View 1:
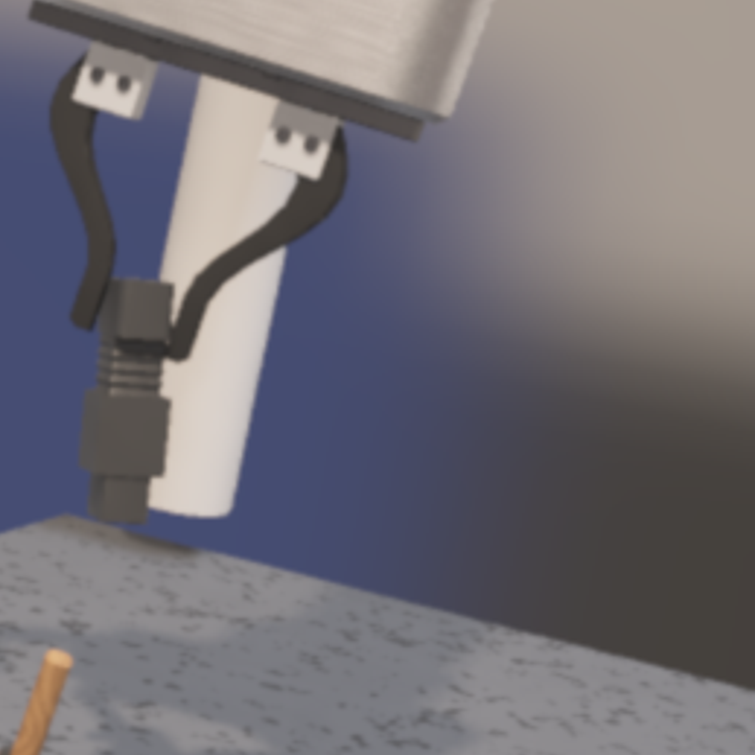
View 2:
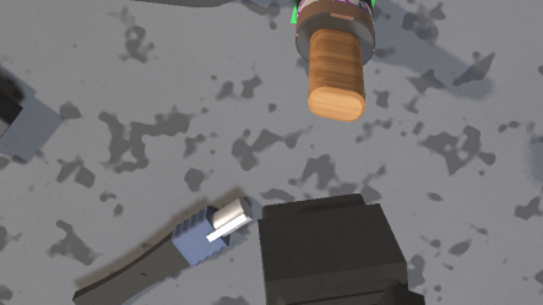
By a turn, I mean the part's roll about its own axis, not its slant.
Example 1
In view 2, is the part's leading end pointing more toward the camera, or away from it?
Away
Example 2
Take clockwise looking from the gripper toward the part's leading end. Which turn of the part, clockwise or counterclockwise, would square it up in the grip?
Clockwise
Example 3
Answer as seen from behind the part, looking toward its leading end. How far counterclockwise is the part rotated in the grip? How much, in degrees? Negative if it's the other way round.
28
